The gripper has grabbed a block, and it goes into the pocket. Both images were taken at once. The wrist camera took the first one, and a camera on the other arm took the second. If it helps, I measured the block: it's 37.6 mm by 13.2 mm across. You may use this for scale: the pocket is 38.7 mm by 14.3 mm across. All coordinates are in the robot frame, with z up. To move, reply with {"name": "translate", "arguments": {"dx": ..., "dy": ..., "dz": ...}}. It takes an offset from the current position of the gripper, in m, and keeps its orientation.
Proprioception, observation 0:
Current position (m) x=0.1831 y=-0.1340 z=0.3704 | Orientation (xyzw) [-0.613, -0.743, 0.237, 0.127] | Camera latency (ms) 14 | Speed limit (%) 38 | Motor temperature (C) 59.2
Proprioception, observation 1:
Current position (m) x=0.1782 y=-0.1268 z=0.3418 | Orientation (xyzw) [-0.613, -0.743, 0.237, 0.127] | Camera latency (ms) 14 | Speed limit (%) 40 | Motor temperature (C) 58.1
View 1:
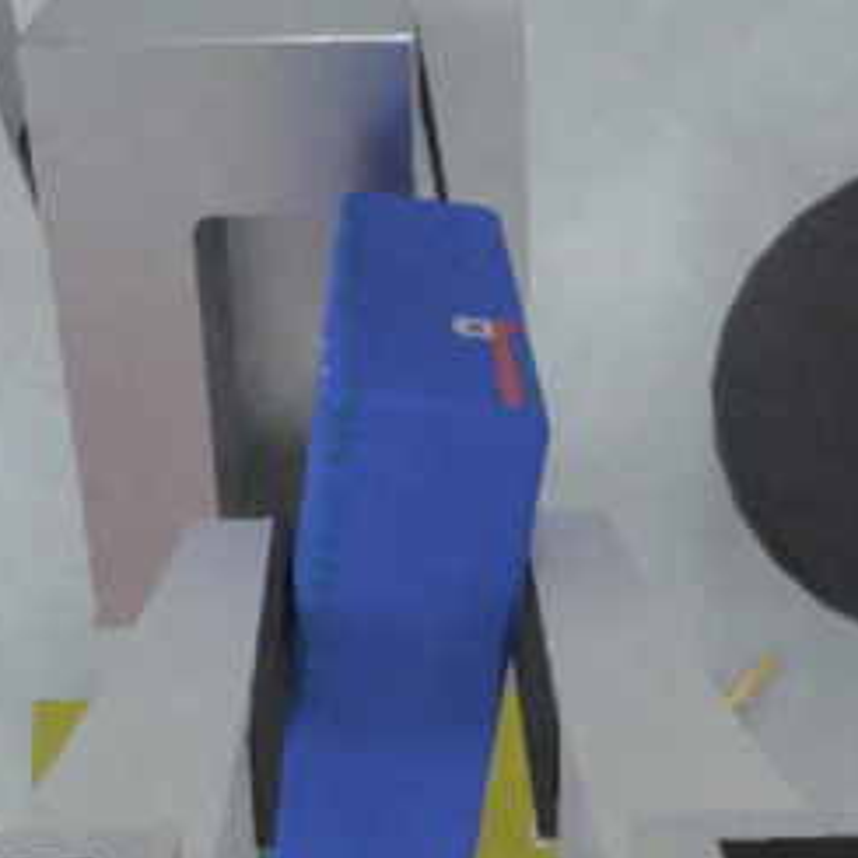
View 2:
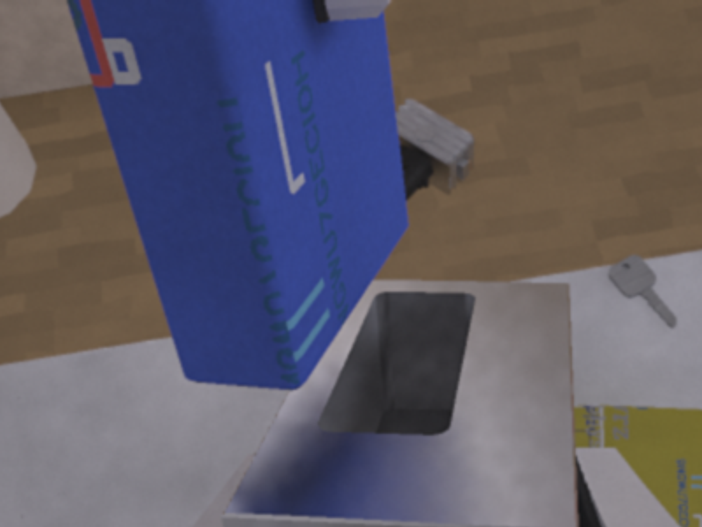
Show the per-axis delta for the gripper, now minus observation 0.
x=-0.0049 y=0.0072 z=-0.0286
